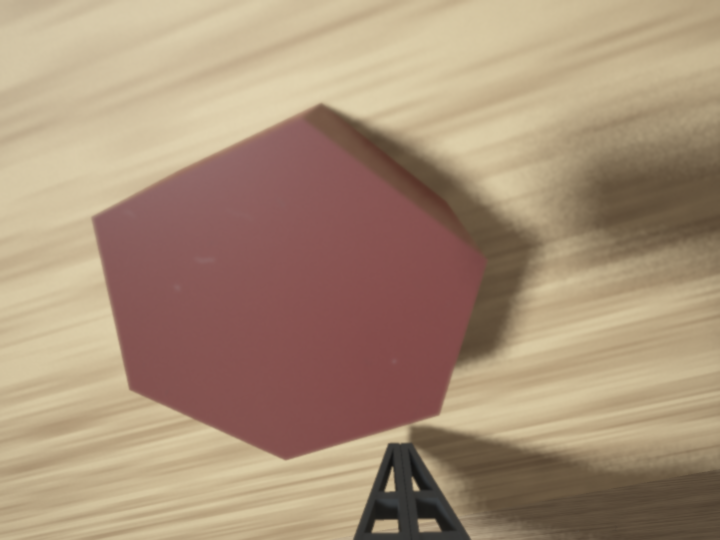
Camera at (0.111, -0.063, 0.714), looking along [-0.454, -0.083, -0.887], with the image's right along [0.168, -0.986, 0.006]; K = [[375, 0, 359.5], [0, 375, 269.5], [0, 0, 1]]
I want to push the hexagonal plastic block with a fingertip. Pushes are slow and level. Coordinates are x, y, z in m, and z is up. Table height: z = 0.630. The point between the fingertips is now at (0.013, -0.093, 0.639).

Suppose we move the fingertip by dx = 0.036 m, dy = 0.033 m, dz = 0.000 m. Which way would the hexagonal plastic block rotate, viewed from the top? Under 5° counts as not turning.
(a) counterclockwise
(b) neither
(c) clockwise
c

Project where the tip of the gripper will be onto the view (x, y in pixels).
(301, 345)
